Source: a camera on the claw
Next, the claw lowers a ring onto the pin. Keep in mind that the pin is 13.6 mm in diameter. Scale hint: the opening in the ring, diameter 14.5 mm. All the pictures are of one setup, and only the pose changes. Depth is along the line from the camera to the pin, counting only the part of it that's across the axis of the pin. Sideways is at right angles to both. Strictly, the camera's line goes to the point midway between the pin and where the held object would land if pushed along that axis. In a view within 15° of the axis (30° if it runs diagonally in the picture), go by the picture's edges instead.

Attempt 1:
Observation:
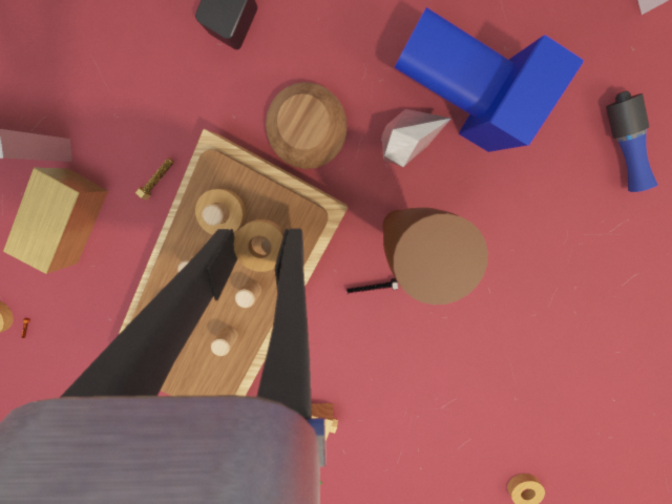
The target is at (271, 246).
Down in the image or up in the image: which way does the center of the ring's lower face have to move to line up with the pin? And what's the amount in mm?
Down, 2.2 mm
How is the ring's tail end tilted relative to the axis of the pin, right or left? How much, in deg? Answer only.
Right, 1 degree

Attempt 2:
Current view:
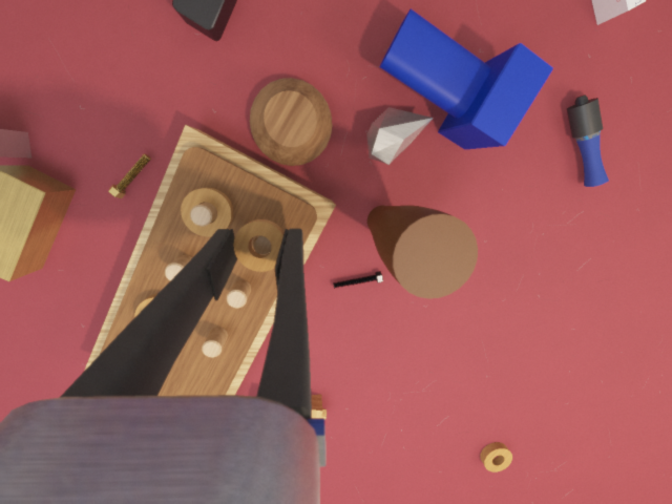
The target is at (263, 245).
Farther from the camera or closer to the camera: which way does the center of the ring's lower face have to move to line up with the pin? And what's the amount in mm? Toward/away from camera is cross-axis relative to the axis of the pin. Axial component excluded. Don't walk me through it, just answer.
Farther, 1.5 mm
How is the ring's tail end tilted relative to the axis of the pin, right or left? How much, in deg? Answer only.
Left, 5 degrees

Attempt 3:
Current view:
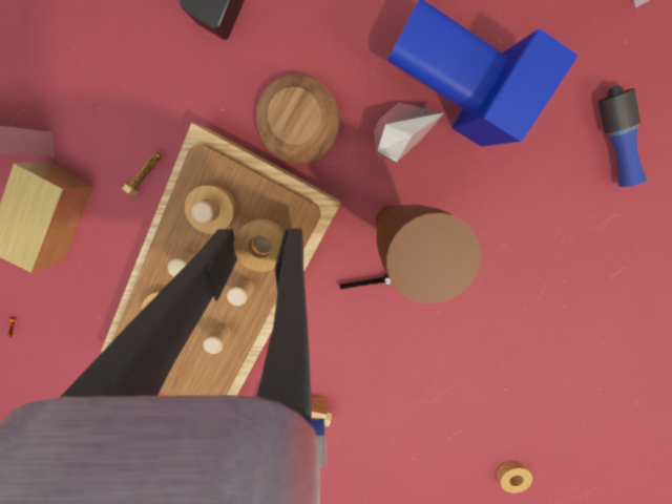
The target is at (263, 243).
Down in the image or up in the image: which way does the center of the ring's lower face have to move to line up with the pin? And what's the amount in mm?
0.0 mm
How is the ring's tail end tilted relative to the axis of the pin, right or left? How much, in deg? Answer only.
0 degrees

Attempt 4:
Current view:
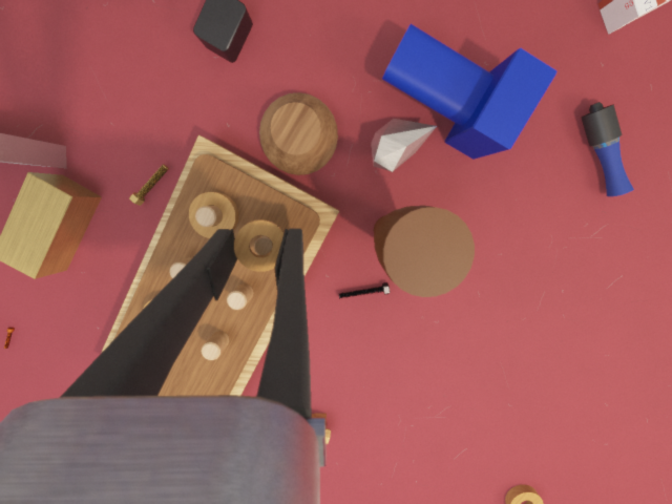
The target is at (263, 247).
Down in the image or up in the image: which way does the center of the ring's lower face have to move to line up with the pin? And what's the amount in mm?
Down, 2.6 mm
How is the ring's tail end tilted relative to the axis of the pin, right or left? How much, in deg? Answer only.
Right, 12 degrees

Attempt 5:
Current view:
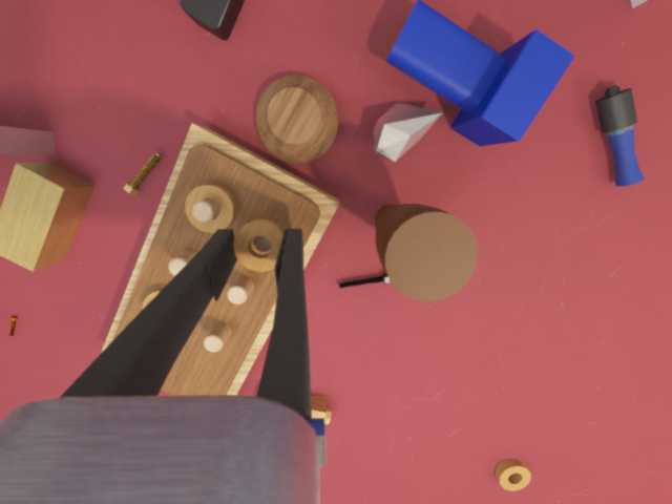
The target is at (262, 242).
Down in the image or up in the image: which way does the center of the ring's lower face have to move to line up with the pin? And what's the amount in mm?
Up, 0.2 mm
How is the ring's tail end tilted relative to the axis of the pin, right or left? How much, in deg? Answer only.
Right, 3 degrees

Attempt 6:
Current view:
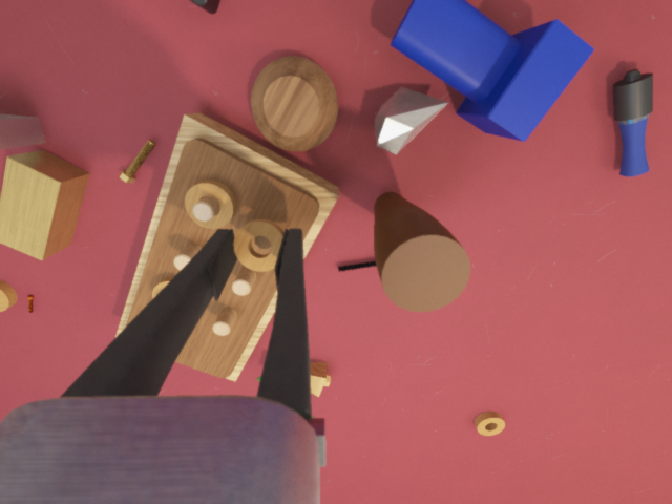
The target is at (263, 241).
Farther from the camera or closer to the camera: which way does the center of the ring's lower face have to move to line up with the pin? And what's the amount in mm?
Farther, 1.7 mm
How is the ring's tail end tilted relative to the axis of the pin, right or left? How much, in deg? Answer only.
Left, 5 degrees

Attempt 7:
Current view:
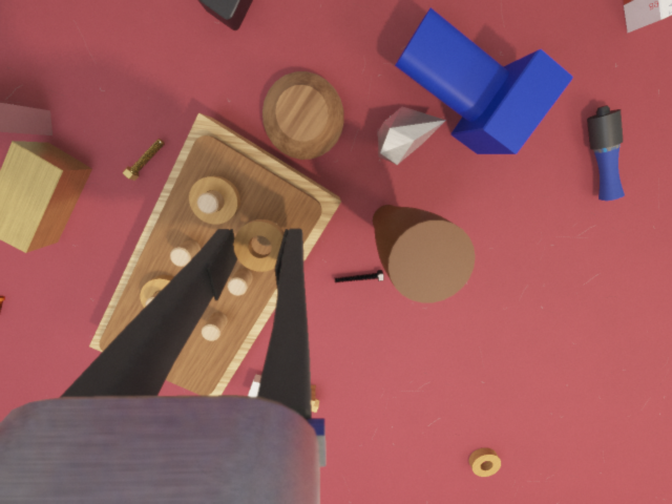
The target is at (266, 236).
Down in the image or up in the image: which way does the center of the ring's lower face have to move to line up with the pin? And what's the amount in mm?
Up, 2.5 mm
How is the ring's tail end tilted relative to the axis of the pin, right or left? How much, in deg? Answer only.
Left, 2 degrees

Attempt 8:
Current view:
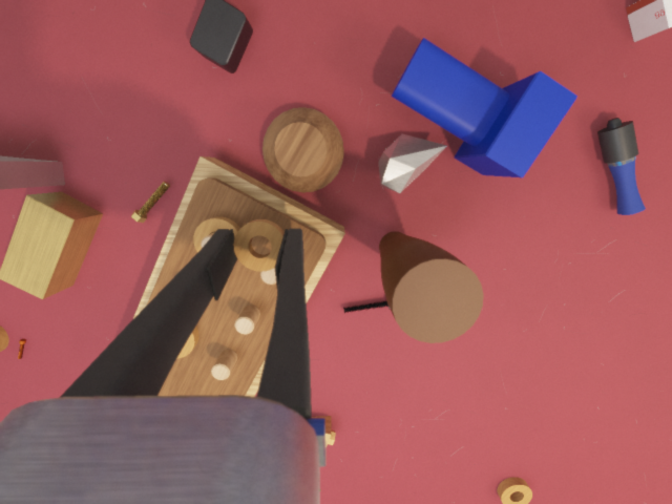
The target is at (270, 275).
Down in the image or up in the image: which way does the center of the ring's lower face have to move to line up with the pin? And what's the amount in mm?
Down, 21.8 mm
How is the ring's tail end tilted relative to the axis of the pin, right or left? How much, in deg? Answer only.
0 degrees
